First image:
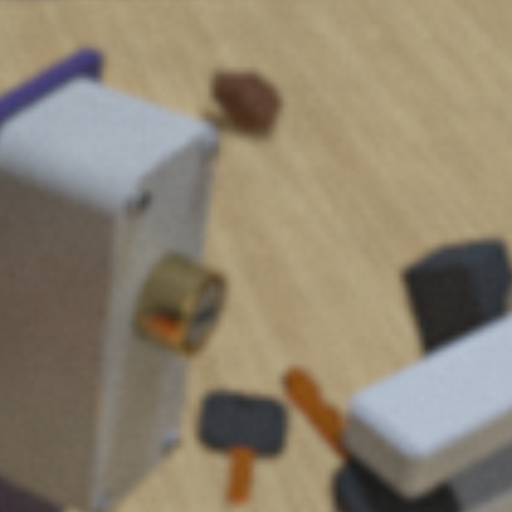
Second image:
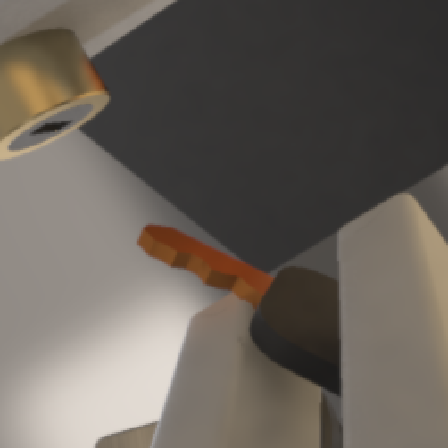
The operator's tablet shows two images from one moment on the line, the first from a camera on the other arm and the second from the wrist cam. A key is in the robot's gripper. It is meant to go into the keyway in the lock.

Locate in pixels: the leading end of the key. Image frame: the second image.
[143, 233]
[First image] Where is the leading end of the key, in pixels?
[286, 370]
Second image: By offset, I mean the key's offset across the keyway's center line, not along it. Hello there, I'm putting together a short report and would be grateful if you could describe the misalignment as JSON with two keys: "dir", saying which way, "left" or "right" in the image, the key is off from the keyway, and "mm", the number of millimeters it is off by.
{"dir": "right", "mm": 4}
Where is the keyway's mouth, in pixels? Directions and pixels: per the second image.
[51, 127]
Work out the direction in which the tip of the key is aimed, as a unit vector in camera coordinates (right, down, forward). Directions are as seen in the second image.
[-0.90, -0.42, 0.11]
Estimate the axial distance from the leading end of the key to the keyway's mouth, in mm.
21 mm
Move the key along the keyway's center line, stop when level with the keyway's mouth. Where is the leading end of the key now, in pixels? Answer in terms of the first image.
[197, 331]
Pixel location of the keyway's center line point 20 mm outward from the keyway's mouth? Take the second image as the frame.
[116, 238]
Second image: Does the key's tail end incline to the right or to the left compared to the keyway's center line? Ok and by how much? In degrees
Right, 30°
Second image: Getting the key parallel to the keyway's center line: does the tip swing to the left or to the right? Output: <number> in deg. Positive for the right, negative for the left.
+30
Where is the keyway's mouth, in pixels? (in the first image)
[204, 315]
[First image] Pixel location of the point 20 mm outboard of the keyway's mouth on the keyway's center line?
[288, 350]
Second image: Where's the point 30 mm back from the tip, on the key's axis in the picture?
[317, 320]
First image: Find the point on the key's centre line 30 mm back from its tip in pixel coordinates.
[382, 482]
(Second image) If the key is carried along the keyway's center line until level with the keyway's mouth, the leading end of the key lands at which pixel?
[74, 116]
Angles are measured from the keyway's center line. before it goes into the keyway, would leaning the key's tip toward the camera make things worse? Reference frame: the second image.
no
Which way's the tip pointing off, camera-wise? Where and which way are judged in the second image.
Away from the camera.
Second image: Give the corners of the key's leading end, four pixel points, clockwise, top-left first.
[142, 227], [149, 223], [143, 238], [136, 243]
